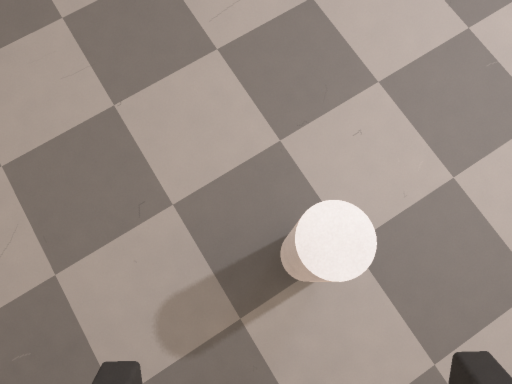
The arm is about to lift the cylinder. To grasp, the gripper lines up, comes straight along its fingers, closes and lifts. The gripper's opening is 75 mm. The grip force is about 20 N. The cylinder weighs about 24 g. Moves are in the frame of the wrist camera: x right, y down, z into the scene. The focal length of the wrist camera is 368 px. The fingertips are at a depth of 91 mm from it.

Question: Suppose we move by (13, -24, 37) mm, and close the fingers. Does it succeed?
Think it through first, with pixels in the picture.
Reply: Open fingertips: (213, 262) and (429, 256)
Their height above the table: 38 mm
Way in: clear.
The fingers overlap it by 22 mm from their tips.
Width at the pads: 23 mm
Once gripped, the pads press on it head-on.
Weight: about 24 g
Center of mass: (318, 248)
The pads can hold that.
Answer: Yes

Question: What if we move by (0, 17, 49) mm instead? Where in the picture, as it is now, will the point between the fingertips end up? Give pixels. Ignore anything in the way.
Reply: (282, 359)

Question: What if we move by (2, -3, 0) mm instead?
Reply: (304, 370)
